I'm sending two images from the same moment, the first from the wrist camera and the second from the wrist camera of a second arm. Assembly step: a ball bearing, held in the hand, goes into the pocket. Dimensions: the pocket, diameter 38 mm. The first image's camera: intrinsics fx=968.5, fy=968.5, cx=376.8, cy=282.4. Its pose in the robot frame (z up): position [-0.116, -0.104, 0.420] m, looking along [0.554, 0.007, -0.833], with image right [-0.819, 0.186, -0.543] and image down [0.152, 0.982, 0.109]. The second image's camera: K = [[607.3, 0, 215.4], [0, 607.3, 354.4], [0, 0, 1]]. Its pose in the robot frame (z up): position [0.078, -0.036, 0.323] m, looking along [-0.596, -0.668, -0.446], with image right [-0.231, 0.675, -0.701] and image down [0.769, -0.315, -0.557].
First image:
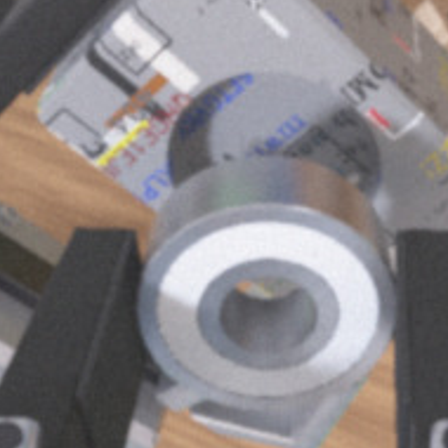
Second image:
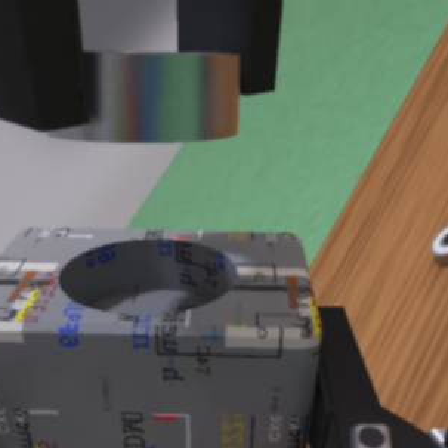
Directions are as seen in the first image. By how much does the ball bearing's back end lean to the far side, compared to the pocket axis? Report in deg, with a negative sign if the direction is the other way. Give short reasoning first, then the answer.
Leading end at (269, 261)
10 mm back along its center line: (269, 301)
If it were straight, that would be at (263, 305)
The difference has a component of 4.4 px to the near side
At about 5.12 px/mm, that's 4.4 / 5.12 = 0.9 mm
Its back end leans asin(0.9 / 10) = 5° that way, so its leading end points to the far side
Answer: -5

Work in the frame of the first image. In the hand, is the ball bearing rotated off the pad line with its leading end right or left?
left

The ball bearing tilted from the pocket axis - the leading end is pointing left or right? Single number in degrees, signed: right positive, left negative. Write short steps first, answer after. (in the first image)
Leading end at (269, 261)
10 mm back along its center line: (269, 301)
If it were straight, that would be at (263, 305)
The difference has a component of 4.8 px right
At about 6.91 px/mm, that's 4.8 / 6.91 = 0.7 mm
Its back end leans asin(0.7 / 10) = 4° that way, so its leading end points left
Answer: -4

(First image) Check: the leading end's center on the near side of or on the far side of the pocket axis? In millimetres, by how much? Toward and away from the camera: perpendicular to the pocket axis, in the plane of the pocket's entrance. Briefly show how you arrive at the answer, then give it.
The first image: leading end at (269, 261), pocket at (274, 168)
The second image: leading end at (141, 130), pocket at (149, 272)
Let g be the gap along the axis, d the offset away from the first image's camera, and s the offset to the right in the first image
s ≈ 1.1 mm
In the first image it looks 14.3 mm out along the axis: 0.56 g + 0.83 d = 14.3
In the second image it looks 26.9 mm out along the axis: 0.91 g - 0.37 d + 0.21 s = 26.9
Solving: g = 28.5 mm, d = -2.0 mm
Answer: 2.0 mm to the near side

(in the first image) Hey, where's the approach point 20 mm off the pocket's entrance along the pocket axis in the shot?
(265, 237)

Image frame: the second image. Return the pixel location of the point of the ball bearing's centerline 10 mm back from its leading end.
(139, 73)

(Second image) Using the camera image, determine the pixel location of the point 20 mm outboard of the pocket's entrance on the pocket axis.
(144, 178)

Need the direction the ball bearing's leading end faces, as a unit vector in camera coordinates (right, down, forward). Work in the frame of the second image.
[-0.02, 0.90, 0.44]

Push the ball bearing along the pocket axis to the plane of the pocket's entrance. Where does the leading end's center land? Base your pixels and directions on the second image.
(148, 267)

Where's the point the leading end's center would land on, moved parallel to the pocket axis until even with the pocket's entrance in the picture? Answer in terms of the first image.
(282, 159)

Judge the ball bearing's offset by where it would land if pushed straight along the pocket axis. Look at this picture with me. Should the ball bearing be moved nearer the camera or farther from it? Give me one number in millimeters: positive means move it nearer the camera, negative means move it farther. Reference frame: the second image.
+2.3 mm

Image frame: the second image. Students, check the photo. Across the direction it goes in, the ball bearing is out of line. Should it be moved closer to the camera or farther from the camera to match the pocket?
Closer
